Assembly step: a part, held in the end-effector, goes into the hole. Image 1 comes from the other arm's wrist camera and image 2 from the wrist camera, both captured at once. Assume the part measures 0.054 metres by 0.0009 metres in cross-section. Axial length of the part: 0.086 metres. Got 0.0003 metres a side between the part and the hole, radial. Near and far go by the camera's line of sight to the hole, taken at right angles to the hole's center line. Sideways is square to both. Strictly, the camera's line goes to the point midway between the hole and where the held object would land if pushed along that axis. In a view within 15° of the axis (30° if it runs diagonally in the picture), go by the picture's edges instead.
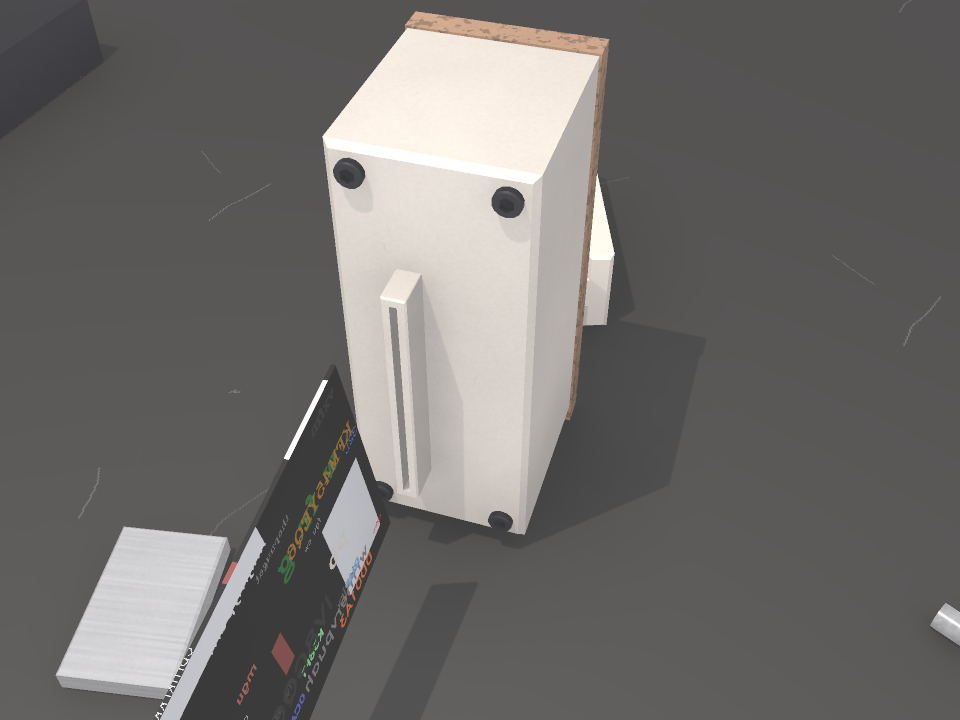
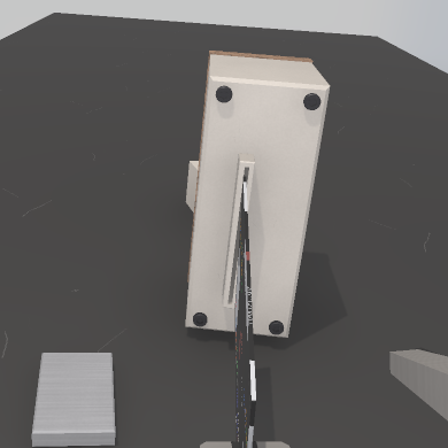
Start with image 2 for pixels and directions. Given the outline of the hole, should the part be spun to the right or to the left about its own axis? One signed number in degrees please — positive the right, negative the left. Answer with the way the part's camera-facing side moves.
4

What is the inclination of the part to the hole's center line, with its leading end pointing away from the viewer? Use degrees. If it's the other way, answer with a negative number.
-9

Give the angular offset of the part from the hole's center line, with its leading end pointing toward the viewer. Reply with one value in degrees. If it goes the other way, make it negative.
9

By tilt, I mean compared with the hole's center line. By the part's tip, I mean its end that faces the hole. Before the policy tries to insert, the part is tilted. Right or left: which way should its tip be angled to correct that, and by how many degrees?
Left, 2 degrees

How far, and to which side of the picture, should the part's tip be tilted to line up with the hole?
2° to the left

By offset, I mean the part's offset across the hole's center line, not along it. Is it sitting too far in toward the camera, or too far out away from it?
Too far in toward the camera

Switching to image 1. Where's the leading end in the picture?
[364, 450]

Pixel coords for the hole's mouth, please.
[400, 407]

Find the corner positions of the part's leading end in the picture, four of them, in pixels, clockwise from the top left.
[333, 368], [337, 369], [389, 518], [385, 517]

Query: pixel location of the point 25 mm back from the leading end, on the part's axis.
[312, 565]

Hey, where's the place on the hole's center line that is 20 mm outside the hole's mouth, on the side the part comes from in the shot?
[363, 479]

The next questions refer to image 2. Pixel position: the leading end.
[240, 247]

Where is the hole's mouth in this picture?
[238, 238]

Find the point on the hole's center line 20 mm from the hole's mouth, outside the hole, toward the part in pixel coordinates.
[240, 265]

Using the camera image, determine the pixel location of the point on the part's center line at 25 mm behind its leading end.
[241, 297]

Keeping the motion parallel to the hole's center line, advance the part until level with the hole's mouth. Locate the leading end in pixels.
[238, 225]

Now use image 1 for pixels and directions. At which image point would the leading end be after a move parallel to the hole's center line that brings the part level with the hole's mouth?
[396, 389]

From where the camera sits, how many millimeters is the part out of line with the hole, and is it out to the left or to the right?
2.4 mm, to the left

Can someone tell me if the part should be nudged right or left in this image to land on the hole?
It should be nudged right.
